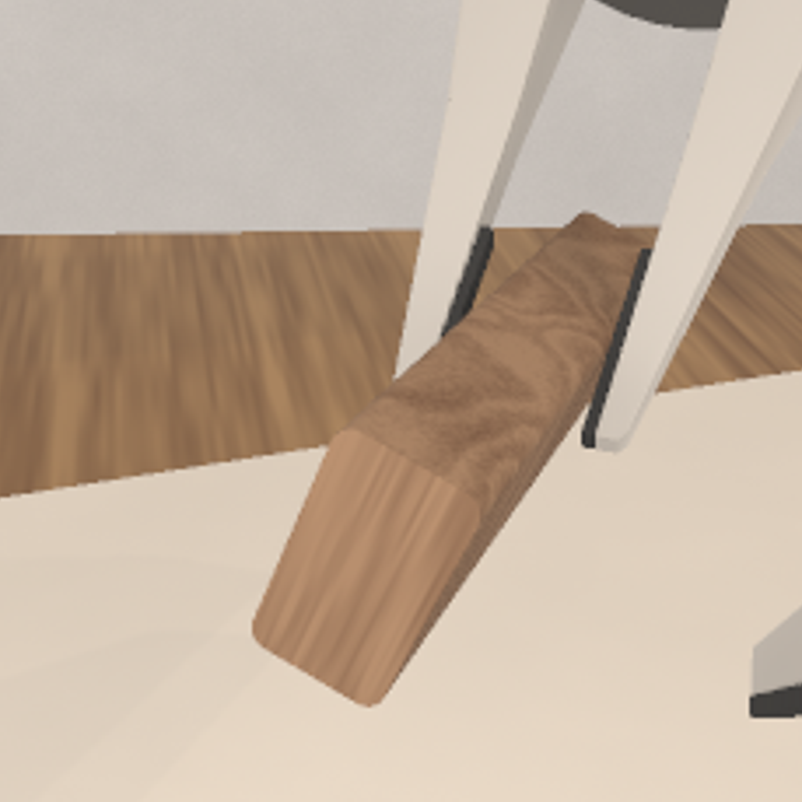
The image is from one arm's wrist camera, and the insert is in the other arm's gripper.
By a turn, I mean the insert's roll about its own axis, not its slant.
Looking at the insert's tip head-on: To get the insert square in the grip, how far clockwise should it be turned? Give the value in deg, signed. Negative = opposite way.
-20
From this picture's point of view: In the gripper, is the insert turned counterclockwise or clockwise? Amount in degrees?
20° clockwise
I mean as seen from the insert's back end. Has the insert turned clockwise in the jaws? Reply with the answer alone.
no
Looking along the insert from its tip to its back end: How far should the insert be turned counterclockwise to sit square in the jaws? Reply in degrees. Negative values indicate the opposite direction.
20
